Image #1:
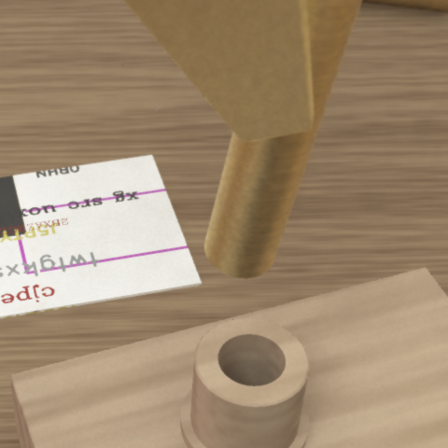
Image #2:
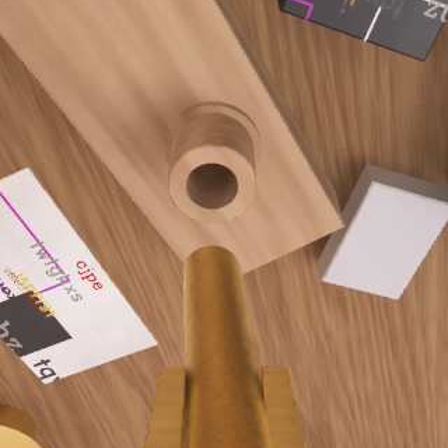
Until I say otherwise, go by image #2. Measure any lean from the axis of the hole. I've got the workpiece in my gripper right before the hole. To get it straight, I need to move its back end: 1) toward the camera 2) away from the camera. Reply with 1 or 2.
2
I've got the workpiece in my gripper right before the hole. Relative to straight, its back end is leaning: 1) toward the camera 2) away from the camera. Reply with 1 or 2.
1
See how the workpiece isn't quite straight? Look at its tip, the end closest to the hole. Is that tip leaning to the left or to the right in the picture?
Left
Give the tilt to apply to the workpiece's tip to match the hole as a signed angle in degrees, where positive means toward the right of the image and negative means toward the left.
+4°
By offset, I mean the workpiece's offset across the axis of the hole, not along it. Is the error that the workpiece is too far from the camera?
Yes
